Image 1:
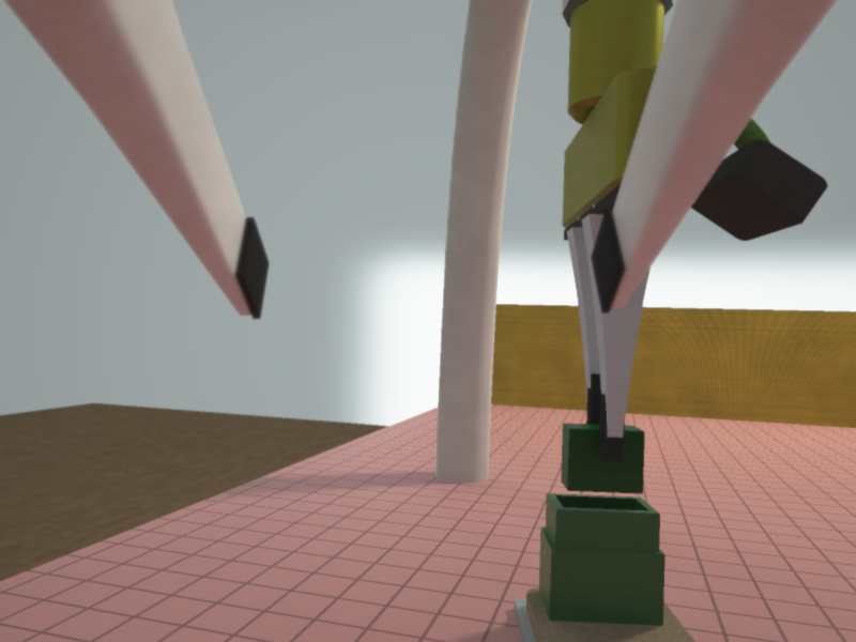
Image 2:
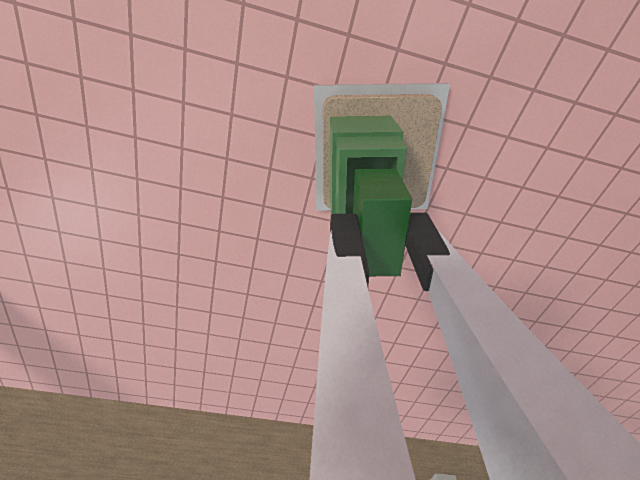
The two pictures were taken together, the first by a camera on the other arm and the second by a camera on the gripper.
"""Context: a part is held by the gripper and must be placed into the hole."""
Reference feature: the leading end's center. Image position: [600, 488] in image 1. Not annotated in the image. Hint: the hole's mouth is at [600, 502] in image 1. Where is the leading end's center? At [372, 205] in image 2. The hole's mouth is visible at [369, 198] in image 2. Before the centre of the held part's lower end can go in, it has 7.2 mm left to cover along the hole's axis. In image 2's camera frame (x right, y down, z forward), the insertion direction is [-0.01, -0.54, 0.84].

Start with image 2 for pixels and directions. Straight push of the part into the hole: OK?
Yes. It's lined up and straight, so slide it straight in.
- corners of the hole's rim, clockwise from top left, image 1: [555, 495], [635, 498], [649, 510], [563, 507]
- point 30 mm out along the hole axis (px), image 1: [602, 440]
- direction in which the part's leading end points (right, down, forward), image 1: [-0.03, 1.00, -0.01]
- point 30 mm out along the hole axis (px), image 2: [379, 231]
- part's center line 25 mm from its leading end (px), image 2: [381, 235]
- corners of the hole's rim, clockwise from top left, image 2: [347, 157], [397, 156], [388, 233], [344, 234]
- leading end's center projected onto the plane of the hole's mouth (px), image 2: [370, 198]
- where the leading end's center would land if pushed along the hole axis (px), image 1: [600, 503]
